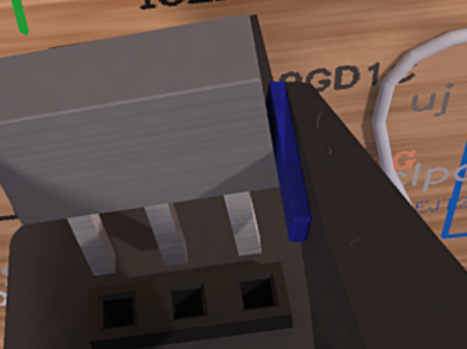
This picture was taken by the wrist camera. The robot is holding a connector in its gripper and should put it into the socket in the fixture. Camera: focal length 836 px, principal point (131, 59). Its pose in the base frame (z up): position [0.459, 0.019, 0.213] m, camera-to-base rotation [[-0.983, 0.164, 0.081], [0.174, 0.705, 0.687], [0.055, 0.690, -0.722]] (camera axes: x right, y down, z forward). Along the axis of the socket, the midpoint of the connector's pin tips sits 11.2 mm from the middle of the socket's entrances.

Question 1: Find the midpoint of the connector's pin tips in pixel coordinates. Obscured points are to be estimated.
(176, 254)
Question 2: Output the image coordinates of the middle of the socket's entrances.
(186, 300)
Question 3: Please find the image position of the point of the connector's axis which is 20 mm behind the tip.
(149, 178)
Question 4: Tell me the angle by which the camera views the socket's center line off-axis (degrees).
30
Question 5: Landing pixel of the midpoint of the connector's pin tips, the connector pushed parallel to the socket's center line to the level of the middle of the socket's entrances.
(184, 290)
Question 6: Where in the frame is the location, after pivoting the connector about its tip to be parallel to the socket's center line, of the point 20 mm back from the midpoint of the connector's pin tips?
(158, 180)
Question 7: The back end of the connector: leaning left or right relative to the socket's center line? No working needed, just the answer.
left
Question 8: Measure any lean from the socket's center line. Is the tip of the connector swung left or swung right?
It's swung right.
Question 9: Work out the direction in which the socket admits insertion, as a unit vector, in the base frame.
[0.01, 1.00, 0.00]
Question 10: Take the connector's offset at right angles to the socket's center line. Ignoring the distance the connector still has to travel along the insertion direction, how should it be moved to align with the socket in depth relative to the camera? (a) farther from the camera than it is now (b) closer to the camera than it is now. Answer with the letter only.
b
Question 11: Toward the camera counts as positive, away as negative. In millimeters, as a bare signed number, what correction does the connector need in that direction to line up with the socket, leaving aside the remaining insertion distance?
2.1
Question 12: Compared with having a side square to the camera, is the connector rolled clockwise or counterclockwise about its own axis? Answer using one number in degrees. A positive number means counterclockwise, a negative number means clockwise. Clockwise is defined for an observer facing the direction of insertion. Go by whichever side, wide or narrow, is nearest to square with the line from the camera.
-14
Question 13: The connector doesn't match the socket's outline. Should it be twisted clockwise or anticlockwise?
anticlockwise
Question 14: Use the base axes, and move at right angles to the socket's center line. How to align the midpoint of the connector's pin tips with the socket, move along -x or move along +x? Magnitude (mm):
0.2 mm -x
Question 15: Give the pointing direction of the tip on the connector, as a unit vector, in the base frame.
[-0.05, 1.00, 0.04]
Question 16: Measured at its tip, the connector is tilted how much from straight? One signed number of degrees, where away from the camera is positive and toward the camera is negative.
-2°
